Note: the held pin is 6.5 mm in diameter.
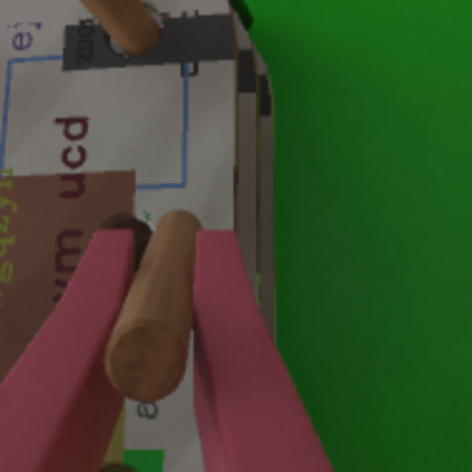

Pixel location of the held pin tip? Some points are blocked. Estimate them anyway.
(179, 233)

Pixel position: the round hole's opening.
(124, 246)

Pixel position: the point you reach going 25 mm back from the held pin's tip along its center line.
(170, 267)

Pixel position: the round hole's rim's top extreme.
(125, 214)

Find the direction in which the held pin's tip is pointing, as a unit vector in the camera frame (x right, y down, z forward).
[0.00, 0.07, 1.00]

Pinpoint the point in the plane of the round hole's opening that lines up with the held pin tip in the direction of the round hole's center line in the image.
(183, 237)

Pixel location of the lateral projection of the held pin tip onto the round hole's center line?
(118, 242)

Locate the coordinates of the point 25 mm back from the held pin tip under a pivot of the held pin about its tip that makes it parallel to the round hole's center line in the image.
(123, 189)

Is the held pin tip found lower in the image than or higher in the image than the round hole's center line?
Higher

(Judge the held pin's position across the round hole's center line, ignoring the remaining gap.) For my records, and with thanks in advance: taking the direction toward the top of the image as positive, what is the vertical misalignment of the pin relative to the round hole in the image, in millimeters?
+1 mm

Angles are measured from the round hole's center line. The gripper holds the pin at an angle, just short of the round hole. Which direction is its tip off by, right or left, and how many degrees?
Left, 11.9 degrees

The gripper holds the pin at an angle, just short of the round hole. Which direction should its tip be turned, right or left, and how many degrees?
Right, 11.9 degrees

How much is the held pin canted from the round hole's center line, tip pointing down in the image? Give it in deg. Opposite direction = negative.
-20.3

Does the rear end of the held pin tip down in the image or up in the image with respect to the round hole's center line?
Down
